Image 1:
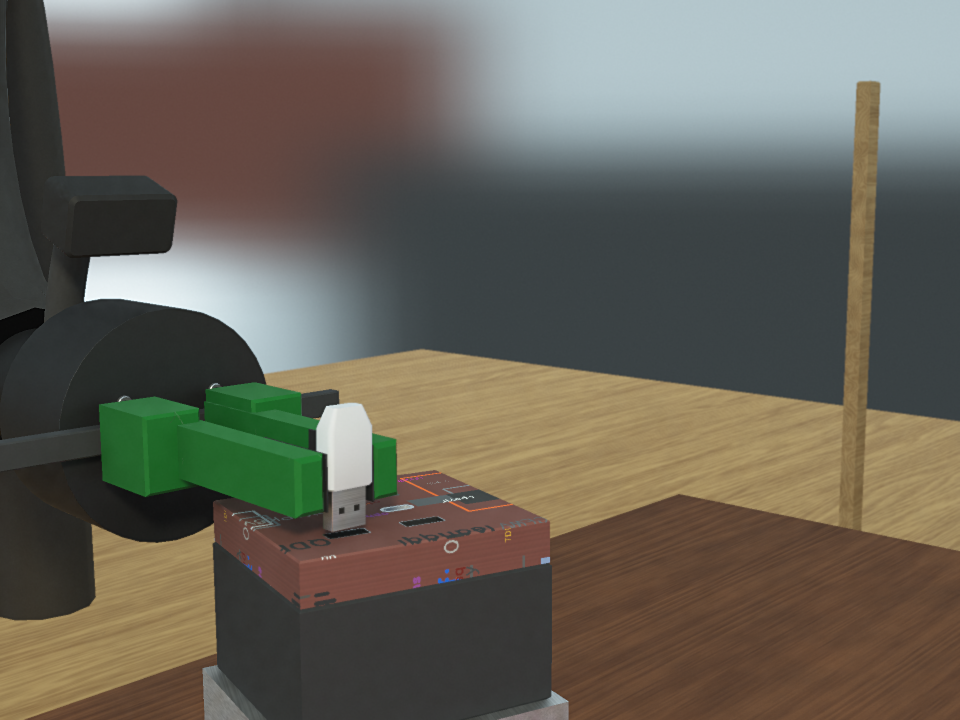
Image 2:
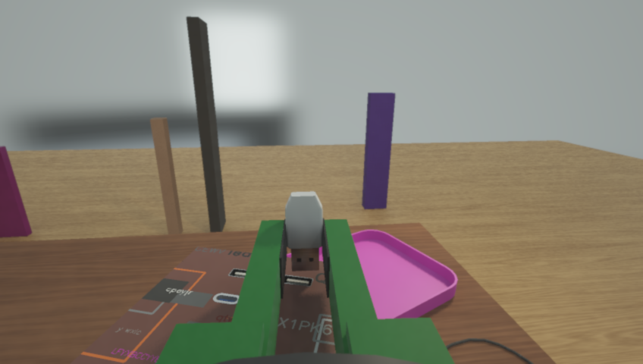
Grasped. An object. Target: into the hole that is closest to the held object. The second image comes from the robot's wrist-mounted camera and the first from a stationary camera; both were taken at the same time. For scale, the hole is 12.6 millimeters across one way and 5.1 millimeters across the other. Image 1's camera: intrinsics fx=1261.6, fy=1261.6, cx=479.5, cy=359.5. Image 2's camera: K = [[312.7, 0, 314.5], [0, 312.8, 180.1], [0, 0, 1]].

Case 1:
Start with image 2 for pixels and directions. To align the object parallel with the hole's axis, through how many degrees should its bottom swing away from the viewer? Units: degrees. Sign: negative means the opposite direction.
0

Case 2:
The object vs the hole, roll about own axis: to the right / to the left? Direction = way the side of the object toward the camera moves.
Right

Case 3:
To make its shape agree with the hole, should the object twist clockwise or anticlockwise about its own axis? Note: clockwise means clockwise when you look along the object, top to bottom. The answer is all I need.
Clockwise

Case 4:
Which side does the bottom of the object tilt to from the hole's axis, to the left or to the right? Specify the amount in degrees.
Right, 1 degree

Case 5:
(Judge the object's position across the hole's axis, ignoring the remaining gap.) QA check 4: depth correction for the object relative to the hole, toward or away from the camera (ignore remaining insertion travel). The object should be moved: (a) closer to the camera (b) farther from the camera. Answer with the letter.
a

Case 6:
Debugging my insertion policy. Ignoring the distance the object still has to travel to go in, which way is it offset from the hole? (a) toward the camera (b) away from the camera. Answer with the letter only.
b

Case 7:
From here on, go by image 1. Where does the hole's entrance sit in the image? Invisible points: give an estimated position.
[346, 533]

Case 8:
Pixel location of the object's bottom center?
[344, 527]

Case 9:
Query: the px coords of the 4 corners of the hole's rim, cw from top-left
[322, 534], [362, 528], [370, 532], [329, 539]

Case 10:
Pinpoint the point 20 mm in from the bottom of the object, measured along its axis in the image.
[344, 458]

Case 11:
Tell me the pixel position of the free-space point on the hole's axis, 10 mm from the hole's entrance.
[345, 499]

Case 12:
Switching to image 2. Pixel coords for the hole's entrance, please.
[297, 280]

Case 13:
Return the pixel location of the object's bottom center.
[305, 268]

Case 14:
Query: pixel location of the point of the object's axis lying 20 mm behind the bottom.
[304, 227]

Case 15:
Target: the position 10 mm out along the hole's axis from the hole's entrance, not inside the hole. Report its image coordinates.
[296, 260]

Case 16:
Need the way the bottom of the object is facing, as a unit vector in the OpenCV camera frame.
[0.02, 0.95, 0.31]

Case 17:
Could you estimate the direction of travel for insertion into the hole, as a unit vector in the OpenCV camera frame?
[0.00, 0.95, 0.31]

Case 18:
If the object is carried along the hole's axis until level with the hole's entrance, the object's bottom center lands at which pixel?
[305, 275]

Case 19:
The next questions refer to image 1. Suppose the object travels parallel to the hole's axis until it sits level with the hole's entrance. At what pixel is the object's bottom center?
[344, 539]
